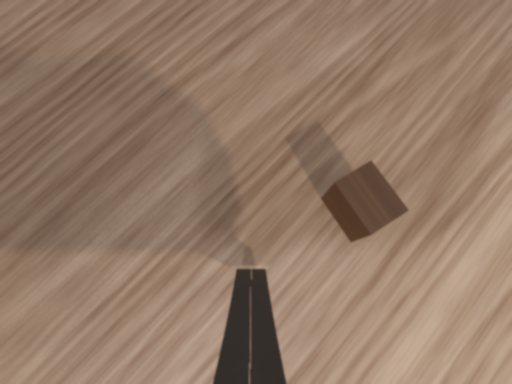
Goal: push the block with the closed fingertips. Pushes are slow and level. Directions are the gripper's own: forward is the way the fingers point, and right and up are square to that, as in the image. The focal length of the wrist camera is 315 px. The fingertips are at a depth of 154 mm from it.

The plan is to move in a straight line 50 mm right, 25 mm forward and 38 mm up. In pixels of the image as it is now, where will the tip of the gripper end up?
[345, 185]

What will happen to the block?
It slides, and turns clockwise by about 30° (seen from above).

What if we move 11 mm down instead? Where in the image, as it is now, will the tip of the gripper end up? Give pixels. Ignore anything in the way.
[250, 292]
